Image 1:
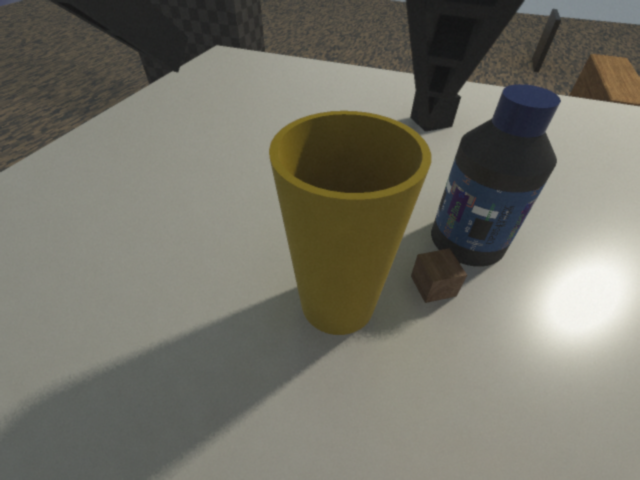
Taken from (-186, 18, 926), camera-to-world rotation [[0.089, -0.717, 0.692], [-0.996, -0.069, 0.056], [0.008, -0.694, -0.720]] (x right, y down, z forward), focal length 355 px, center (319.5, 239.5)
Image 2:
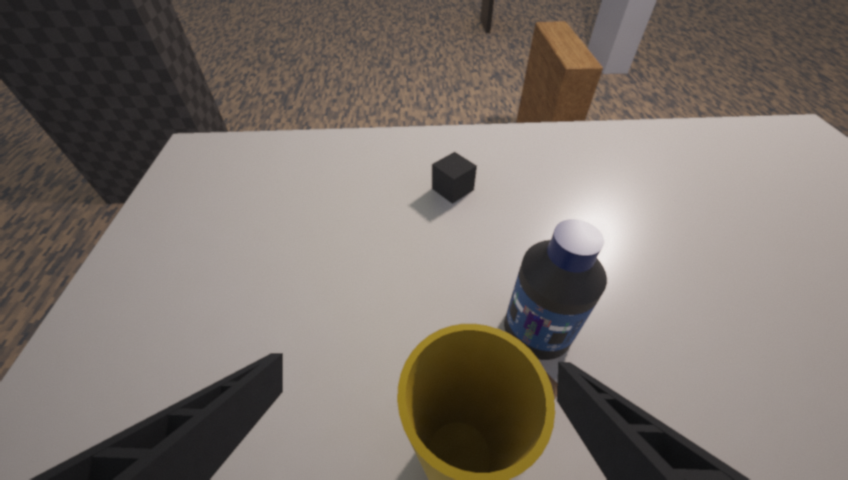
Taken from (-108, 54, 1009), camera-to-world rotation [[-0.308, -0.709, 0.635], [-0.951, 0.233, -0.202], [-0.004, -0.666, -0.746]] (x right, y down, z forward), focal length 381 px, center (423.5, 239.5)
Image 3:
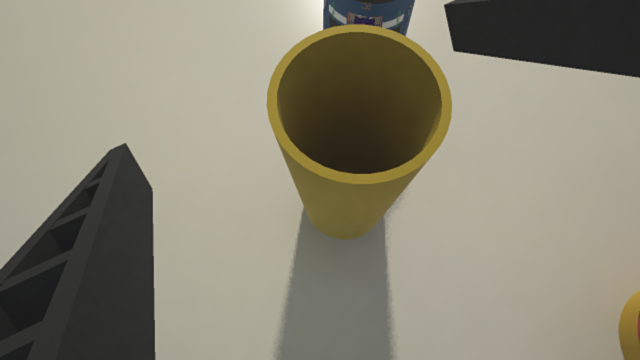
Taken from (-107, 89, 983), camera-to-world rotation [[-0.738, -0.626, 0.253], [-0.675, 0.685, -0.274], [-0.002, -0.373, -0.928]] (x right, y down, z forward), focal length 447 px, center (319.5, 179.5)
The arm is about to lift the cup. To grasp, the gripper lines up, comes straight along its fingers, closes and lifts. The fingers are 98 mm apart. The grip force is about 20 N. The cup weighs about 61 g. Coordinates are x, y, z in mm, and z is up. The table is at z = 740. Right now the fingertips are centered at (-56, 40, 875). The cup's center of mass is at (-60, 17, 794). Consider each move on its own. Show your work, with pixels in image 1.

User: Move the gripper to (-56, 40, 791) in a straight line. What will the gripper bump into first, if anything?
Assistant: Path of the gripper's tip: (291, 76) to (299, 238)
Height above the table: 135 mm to 51 mm
After 21 mm, a finger hits the cup at (409, 178).
Answer: The cup

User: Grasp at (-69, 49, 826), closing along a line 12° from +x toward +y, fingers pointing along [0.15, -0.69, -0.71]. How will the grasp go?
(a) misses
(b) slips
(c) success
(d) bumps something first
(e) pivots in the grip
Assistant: Open fingertips: (269, 143) and (276, 294)
Their height above the table: 86 mm
Way in: clear.
The fingers overlap it by 3 mm from their tips.
They meet a corner or a slope.
That's too steep for friction to hold.
Answer: b

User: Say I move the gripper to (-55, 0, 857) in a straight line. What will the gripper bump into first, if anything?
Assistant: Path of the gripper's tip: (291, 76) to (394, 125)
Height above the table: 135 mm to 117 mm
Nothing is in the way.
Answer: Nothing

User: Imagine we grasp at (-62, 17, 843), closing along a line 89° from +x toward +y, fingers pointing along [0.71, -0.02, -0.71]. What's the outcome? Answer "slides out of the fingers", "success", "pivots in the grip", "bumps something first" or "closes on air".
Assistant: Open fingertips: (233, 157) and (472, 174)
Their height above the table: 103 mm
Way in: clear.
The fingers overlap it by 16 mm from their tips.
Width at the pads: 64 mm
Once gripped, the pads press on it head-on.
Weight: about 61 g
Center of mass: (342, 243)
The pads can hold that.
Answer: success

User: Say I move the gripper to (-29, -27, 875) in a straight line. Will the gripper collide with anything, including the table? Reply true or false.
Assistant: Path of the gripper's tip: (291, 76) to (465, 57)
Height above the table: 135 mm to 135 mm
Nothing is in the way.
Answer: false

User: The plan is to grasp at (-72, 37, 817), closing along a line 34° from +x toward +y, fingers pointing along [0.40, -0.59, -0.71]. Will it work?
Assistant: Open fingertips: (256, 168) and (359, 306)
Their height above the table: 77 mm
Way in: clear.
The fingers overlap it by 17 mm from their tips.
They meet a corner or a slope.
That's too steep for friction to hold.
Answer: No

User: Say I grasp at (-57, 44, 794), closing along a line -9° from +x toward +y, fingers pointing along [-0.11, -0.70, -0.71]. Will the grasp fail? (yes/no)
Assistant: Open fingertips: (256, 314) and (315, 181)
Their height above the table: 54 mm
Way in: clear.
The fingers overlap it by 8 mm from their tips.
They meet a corner or a slope.
That's too steep for friction to hold.
Answer: yes

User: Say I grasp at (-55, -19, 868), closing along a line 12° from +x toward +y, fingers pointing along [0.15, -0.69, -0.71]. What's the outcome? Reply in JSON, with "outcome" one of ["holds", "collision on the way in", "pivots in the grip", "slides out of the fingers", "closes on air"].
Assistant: Open fingertips: (411, 52) and (519, 180)
Their height above the table: 128 mm
Way in: clear.
Between the pads: nothing. They close 20 mm to the side of it.
Answer: {"outcome": "closes on air"}
